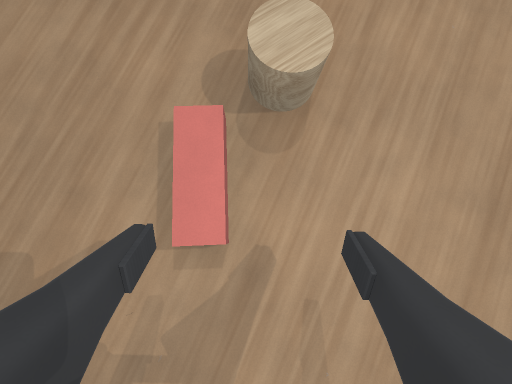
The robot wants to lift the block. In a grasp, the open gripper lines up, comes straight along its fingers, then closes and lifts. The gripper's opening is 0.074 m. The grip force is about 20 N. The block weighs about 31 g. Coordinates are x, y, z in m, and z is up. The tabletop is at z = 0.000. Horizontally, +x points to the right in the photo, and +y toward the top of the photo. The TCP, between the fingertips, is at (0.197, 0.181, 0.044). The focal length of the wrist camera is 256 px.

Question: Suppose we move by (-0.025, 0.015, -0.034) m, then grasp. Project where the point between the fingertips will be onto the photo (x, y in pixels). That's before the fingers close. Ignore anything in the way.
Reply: (202, 208)

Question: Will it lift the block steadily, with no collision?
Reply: Yes
